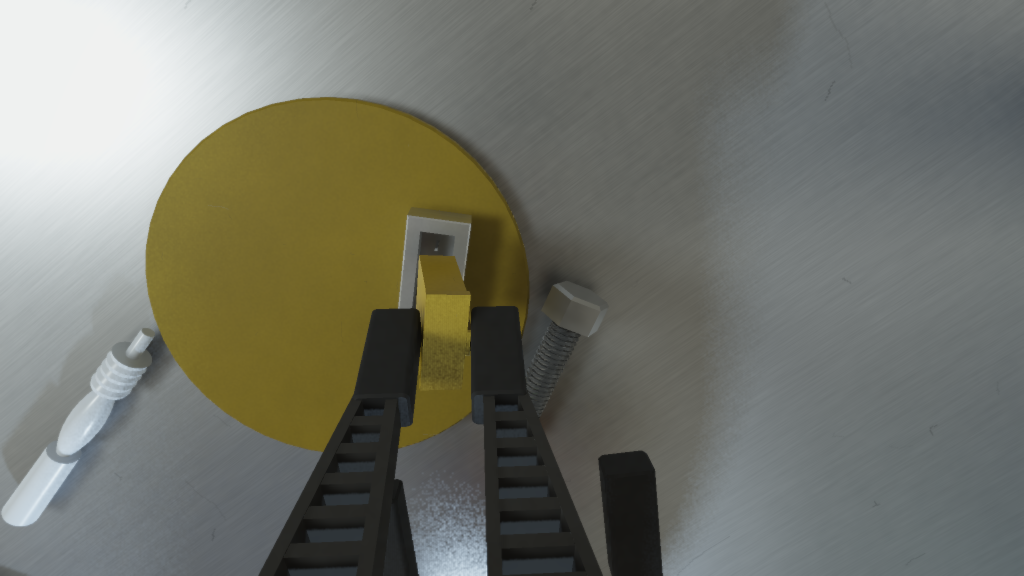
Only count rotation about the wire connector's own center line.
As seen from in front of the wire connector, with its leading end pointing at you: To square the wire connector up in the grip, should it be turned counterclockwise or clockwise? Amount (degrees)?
Clockwise, 7°
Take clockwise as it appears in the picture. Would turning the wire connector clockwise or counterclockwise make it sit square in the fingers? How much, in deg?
Counterclockwise, 7°
